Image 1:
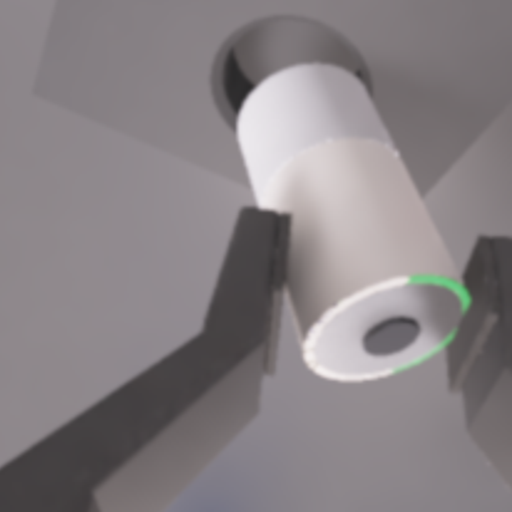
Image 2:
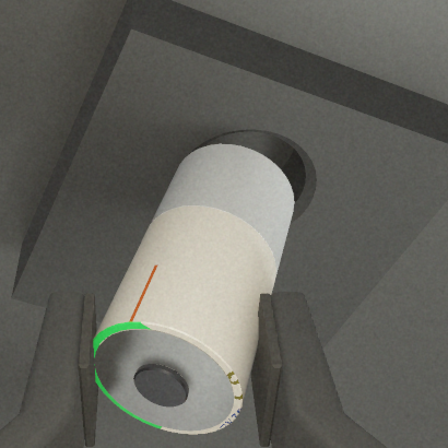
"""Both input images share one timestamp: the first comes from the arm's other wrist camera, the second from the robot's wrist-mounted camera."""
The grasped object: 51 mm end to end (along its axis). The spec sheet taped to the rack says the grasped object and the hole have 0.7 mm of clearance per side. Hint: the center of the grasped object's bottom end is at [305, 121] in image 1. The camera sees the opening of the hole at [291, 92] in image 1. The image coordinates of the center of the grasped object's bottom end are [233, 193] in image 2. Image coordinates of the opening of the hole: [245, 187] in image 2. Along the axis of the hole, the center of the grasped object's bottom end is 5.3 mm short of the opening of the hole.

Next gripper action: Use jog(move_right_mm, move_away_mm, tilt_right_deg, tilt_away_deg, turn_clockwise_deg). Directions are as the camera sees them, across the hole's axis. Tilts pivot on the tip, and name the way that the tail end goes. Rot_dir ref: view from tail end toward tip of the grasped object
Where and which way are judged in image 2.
jog(2.7, 3.2, 18, 5, 0)

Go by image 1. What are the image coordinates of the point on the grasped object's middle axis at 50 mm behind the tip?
[389, 333]

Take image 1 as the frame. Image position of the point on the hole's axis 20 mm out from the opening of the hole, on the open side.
[282, 157]

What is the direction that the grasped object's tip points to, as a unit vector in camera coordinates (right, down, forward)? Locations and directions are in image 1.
[-0.29, -0.76, 0.58]

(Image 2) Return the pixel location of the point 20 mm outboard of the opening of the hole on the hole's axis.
[255, 252]

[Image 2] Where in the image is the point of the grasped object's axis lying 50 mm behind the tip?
[162, 382]

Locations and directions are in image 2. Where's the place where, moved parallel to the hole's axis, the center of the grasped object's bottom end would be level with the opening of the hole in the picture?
[231, 177]

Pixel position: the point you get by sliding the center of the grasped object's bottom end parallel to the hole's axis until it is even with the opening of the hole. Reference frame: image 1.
[307, 105]

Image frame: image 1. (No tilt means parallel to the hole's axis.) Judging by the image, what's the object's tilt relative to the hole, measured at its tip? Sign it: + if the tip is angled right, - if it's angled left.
-18°

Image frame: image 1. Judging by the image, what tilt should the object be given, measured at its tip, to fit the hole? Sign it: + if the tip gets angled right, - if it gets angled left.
18°
